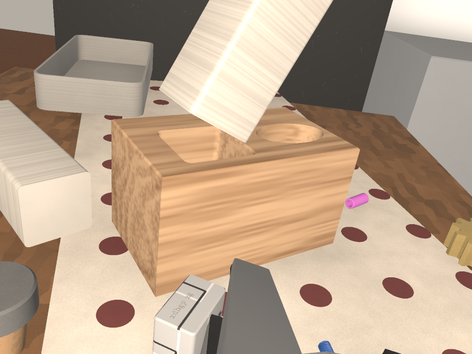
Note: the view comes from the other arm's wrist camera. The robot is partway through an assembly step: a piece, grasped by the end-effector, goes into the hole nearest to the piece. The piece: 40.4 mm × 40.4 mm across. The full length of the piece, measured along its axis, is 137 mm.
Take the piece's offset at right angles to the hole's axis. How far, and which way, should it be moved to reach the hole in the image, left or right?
3 mm right

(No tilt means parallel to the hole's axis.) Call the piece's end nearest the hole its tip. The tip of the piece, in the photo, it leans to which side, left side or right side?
left

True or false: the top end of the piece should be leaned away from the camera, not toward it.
False
